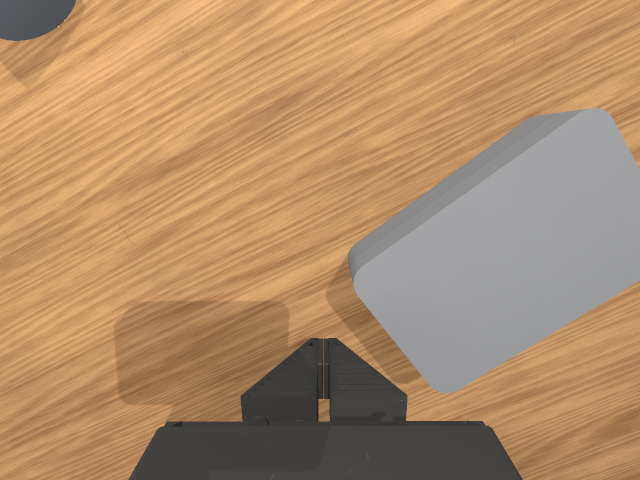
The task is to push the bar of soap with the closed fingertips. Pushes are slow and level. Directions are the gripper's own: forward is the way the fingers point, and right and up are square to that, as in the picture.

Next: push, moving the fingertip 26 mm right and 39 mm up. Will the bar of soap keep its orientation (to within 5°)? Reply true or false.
false

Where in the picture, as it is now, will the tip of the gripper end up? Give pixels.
(390, 266)

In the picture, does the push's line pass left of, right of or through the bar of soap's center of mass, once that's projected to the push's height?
Left of it

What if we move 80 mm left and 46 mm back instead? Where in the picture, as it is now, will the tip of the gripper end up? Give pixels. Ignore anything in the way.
(53, 444)
